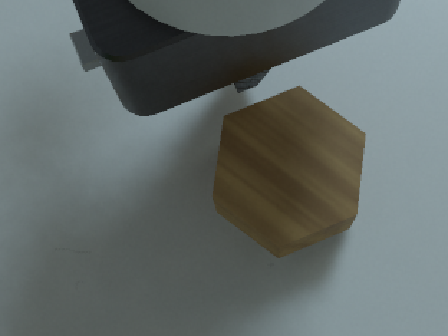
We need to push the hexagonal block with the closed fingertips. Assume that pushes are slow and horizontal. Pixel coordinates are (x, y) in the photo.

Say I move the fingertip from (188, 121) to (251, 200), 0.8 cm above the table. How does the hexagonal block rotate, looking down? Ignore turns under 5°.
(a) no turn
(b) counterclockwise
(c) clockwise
b
